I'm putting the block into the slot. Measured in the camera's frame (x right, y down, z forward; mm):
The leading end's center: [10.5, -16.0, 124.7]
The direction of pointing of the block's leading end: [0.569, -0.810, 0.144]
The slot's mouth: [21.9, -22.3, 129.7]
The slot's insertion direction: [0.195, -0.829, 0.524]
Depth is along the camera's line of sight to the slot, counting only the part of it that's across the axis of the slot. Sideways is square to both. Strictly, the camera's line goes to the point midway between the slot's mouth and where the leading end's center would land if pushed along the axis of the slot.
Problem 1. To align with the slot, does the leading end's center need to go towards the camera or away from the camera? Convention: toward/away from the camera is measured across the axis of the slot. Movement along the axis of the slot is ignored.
away
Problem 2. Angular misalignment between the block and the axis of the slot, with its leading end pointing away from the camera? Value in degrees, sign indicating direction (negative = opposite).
-20
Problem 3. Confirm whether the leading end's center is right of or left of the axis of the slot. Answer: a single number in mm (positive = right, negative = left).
-9.6
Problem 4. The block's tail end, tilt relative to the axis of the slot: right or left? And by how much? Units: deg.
left, 24°
